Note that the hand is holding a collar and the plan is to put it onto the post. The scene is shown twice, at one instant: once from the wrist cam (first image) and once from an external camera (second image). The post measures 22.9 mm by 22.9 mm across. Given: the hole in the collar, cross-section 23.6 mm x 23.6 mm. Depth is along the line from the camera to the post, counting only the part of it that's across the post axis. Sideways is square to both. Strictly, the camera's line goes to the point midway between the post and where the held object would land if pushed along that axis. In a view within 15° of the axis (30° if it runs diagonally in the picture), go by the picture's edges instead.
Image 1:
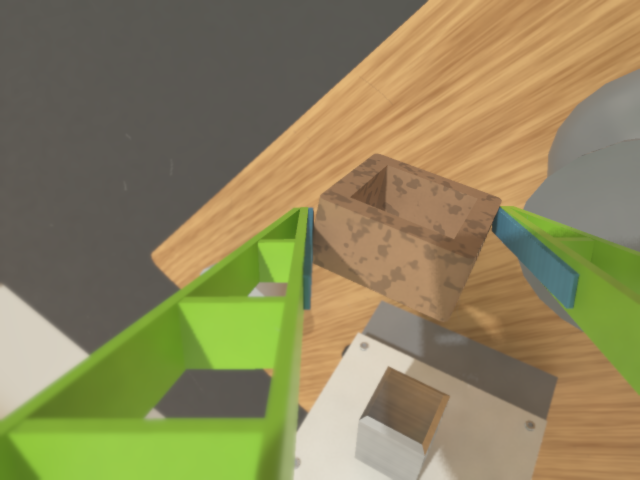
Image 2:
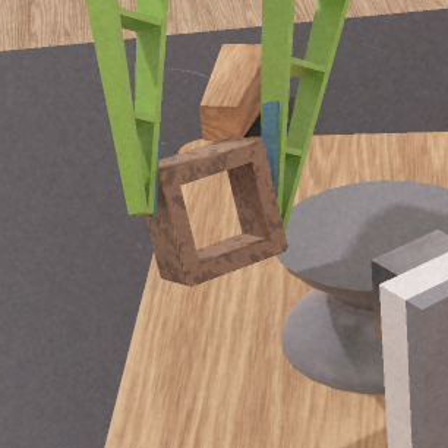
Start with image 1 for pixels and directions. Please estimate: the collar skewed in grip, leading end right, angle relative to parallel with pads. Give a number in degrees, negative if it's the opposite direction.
-11
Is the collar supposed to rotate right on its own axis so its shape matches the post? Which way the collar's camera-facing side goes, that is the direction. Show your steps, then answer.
Across its leading end, its midline runs from (336,230) to (464,285)
Matched to the post, that would run from (336,229) to (464,286)
So it's rolled about 2° right
Answer: no
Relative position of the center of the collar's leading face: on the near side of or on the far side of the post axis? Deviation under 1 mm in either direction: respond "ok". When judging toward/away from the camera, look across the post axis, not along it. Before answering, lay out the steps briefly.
Image 1: leading end at (397,257), post at (405,405)
Image 2: leading end at (226,213), post at (401,278)
Let g be the gap along the axis, d the offset away from image 1's camera, and s the offset to the right in image 1
s ≈ -10.2 mm
In image 1 it looks 32.9 mm out along the axis: 0.45 g + 0.89 d + 0.06 s = 32.9
In image 2 it looks 52.8 mm out along the axis: 0.75 g - 0.33 d - 0.58 s = 52.8
Solving: g = 64.7 mm, d = 4.9 mm
Answer: far side
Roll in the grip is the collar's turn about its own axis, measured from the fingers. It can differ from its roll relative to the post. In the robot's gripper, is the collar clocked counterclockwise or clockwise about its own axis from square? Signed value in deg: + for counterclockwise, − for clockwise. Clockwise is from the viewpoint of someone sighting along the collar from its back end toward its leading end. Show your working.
Across its leading end, its midline runs from (336,230) to (464,285)
Square in the fingers, that would run from (329,246) to (464,267)
So it's rolled about 27° clockwise
Answer: -27
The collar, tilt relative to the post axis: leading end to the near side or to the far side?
near side
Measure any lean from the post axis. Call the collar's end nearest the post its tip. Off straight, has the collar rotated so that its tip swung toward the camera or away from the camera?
Toward the camera
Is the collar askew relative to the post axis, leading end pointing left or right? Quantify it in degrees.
7° left
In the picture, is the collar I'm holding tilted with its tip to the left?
Yes
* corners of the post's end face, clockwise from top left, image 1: (391,369), (443,395), (422,444), (367,415)
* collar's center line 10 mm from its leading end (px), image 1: (409,222)
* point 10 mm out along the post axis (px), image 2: (377,264)
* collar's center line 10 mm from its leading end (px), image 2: (209,209)
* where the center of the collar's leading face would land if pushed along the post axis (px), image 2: (370,300)
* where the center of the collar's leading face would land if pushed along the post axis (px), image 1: (378,385)
